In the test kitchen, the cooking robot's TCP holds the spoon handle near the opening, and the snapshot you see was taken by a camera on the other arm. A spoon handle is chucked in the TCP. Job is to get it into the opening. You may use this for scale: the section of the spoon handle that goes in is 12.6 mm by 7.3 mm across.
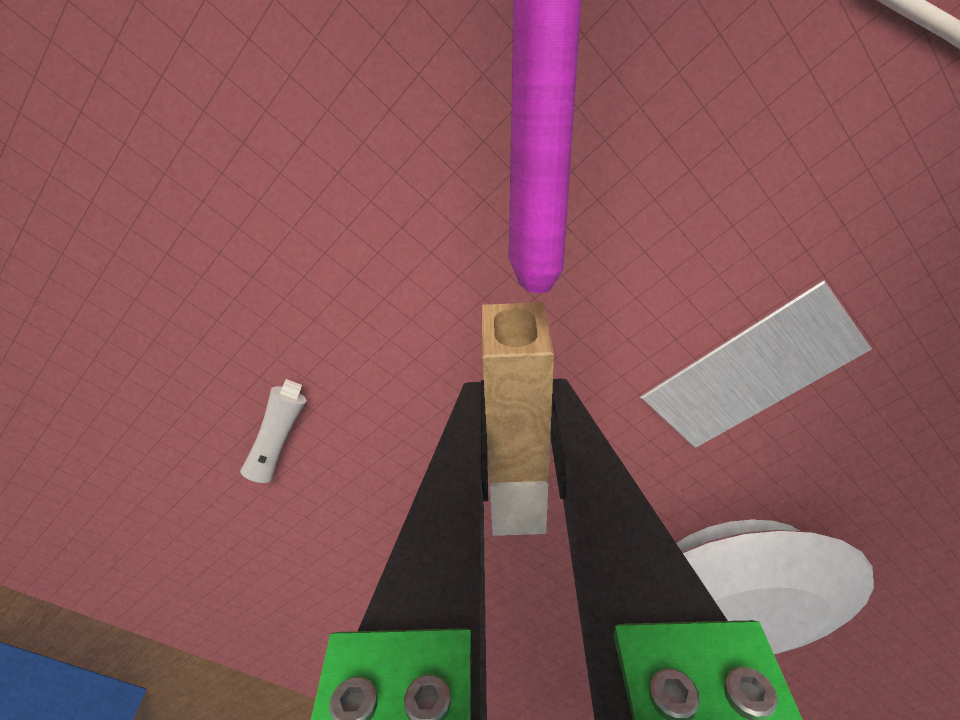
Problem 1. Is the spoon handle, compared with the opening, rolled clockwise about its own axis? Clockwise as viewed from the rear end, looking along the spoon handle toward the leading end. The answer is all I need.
no

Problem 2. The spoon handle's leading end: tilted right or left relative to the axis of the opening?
left

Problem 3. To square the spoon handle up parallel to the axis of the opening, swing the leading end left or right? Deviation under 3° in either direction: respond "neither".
neither

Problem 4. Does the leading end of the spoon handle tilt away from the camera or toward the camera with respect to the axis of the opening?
toward

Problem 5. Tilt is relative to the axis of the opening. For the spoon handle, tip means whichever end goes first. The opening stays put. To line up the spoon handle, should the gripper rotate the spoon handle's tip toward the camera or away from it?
Rotate the tip 10° away from the camera.

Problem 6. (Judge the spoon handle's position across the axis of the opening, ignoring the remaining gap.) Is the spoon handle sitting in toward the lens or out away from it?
in

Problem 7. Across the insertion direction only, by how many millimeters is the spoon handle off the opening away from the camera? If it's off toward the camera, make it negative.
-8 mm
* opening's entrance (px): (515, 326)
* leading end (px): (534, 285)
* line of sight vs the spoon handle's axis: 70°
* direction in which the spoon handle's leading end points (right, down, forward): [0.01, 0.89, 0.46]
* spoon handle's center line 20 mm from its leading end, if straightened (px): (536, 168)
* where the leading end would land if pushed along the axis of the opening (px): (533, 350)
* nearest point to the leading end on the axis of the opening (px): (514, 264)
